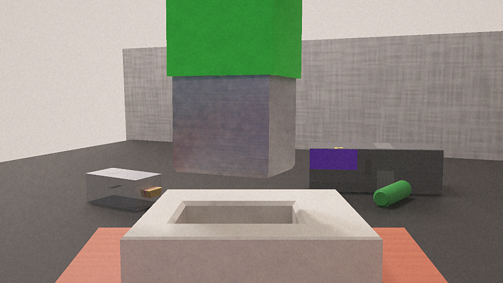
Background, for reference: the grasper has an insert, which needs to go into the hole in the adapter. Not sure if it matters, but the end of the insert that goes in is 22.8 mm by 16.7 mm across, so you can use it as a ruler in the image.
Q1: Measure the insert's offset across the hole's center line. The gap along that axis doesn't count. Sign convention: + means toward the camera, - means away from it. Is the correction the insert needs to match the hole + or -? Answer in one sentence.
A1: The correction is +.
